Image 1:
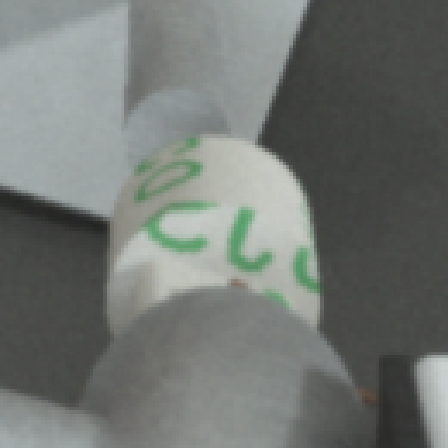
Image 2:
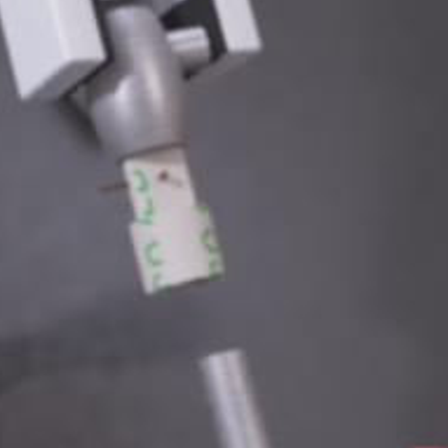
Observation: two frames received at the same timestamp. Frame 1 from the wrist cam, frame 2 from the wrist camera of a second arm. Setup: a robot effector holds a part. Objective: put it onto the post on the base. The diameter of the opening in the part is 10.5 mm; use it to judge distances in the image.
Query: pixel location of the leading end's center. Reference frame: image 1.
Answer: [210, 230]
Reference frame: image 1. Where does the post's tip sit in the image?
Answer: [177, 142]
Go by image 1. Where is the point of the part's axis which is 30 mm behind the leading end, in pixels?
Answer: [217, 386]
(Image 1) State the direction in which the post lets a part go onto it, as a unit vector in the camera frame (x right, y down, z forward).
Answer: [0.02, -0.52, 0.85]
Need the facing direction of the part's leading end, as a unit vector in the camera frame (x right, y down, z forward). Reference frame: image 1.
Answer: [0.02, -0.52, 0.85]
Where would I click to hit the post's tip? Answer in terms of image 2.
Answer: [221, 354]
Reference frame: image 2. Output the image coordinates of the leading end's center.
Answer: [186, 285]
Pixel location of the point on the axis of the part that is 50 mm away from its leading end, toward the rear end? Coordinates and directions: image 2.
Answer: [128, 65]
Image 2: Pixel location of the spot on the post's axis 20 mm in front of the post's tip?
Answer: [197, 263]
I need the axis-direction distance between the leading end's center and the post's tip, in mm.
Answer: 16 mm
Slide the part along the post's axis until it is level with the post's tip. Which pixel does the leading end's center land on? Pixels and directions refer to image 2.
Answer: [205, 358]
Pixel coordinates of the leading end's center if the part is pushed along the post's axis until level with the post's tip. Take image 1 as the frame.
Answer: [207, 162]
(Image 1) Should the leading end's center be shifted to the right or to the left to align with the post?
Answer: left
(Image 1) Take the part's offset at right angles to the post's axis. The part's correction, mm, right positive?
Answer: -3 mm
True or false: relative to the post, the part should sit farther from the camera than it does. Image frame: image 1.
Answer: False
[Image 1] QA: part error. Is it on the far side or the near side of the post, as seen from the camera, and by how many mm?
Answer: Far side, 2 mm
